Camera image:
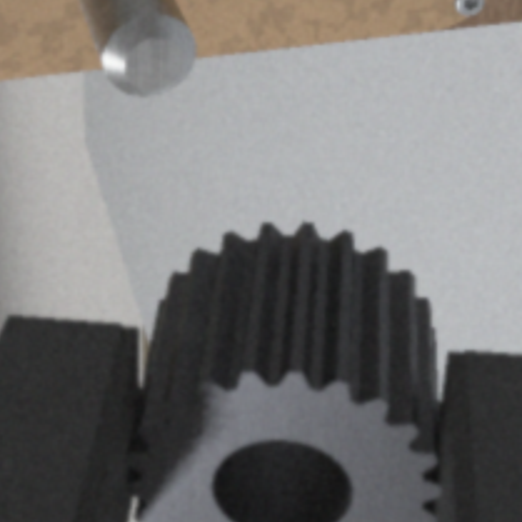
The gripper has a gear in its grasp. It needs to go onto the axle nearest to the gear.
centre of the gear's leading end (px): (295, 332)
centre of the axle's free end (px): (154, 64)
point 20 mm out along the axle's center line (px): (196, 161)
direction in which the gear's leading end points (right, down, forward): [0.05, -0.49, 0.87]
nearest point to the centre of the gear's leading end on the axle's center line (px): (254, 293)
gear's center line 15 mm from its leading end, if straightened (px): (349, 450)
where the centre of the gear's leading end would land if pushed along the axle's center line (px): (188, 100)
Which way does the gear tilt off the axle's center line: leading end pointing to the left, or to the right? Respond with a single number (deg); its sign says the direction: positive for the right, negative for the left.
20
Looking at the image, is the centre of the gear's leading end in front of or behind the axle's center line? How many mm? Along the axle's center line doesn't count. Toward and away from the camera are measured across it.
behind, 6.5 mm
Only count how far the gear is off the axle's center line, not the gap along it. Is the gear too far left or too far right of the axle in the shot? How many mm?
Right, 1.9 mm
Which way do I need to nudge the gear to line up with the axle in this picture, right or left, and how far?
Left, 1.9 mm
